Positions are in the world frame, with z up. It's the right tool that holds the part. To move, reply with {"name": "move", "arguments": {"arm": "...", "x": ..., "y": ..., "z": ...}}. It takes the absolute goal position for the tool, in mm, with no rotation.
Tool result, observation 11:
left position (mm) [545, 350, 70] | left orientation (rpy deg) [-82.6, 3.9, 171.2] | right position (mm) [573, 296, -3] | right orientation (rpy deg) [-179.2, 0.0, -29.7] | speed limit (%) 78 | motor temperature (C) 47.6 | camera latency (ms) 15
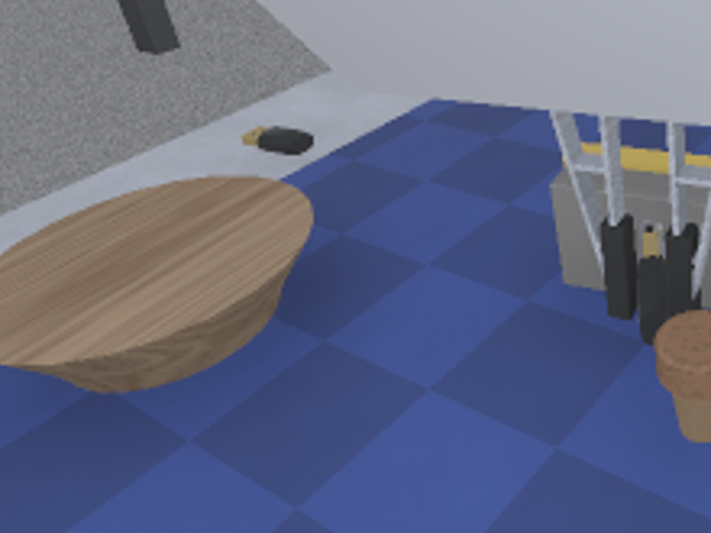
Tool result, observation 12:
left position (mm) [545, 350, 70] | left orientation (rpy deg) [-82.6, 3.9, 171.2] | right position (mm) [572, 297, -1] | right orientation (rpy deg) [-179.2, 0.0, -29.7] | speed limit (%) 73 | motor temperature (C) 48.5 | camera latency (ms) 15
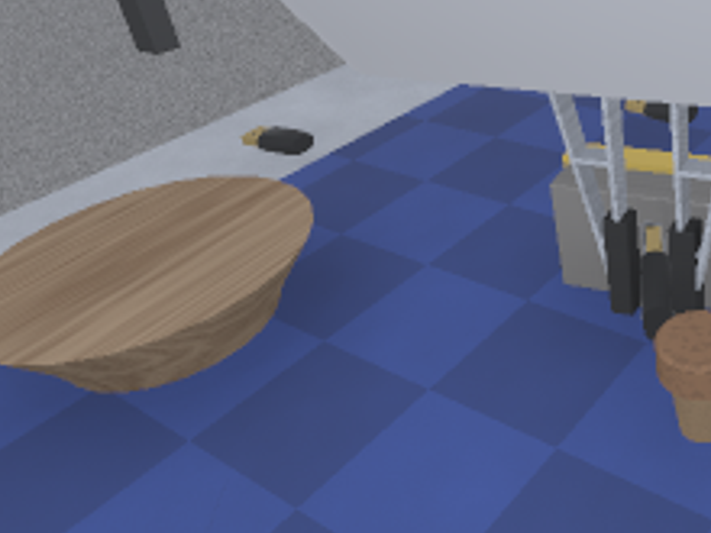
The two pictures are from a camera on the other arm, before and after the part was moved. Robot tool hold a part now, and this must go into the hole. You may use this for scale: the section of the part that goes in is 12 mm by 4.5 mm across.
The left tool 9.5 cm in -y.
{"name": "move", "arguments": {"arm": "left", "x": 545, "y": 255, "z": 70}}
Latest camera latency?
15 ms
